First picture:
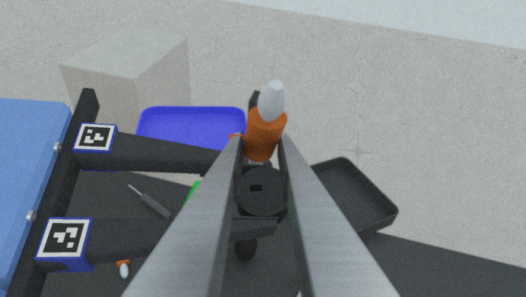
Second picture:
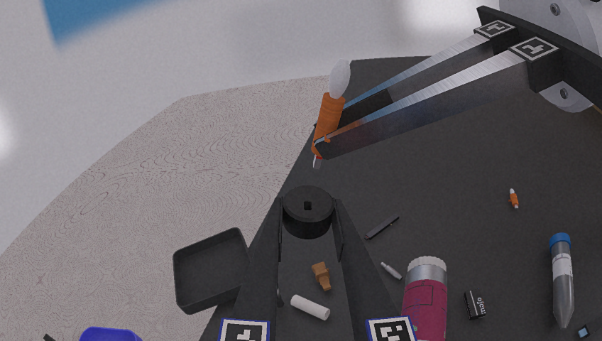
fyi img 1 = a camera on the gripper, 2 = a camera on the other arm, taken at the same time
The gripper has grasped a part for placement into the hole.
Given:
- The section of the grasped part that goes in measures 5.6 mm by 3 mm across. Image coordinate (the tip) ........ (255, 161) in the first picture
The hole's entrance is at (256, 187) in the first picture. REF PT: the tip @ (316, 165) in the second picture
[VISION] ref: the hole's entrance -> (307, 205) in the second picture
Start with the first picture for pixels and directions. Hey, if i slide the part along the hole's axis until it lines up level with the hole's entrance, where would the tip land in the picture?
(256, 191)

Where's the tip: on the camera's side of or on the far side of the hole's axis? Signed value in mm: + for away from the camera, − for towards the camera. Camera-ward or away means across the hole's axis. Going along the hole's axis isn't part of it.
-2.1

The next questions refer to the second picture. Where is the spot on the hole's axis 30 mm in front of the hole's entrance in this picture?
(312, 160)

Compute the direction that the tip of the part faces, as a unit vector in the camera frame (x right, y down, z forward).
[-0.20, 0.83, 0.52]

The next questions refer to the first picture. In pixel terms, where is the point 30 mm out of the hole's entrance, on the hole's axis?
(255, 152)

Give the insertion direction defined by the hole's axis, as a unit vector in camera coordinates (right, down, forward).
[0.00, 0.58, 0.82]

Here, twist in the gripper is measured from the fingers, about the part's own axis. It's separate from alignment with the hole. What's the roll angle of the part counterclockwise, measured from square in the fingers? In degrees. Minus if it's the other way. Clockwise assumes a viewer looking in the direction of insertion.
-1

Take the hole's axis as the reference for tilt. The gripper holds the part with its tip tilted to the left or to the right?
The tip is tilted to the left.

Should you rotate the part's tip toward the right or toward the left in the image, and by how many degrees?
Toward the right, 7°

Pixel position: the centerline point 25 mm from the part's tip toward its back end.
(263, 131)

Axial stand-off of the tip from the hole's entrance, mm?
26.9 mm

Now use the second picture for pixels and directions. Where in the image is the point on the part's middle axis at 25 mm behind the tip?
(329, 117)

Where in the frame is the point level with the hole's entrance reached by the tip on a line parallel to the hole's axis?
(311, 205)

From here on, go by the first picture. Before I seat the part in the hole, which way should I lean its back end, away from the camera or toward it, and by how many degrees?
Away from the camera, by 8 degrees.

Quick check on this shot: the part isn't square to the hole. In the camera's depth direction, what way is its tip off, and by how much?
Away from the camera, 8°
